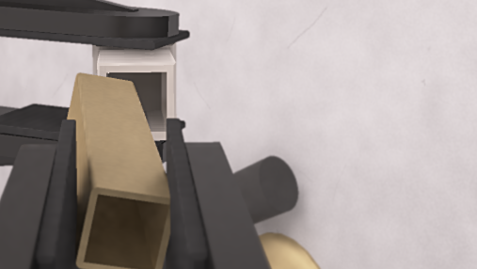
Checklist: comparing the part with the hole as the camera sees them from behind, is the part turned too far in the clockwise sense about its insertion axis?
Yes
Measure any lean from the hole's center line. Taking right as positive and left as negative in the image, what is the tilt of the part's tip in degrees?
-5°
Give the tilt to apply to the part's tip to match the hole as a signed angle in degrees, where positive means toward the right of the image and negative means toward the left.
+5°
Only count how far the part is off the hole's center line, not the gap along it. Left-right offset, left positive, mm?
6.3 mm
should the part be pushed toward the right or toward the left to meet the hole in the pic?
toward the right
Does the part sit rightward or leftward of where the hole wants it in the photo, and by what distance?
Leftward, 6.3 mm
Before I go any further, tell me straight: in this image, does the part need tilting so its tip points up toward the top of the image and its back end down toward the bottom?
No
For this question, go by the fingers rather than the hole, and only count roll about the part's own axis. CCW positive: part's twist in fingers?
-12°
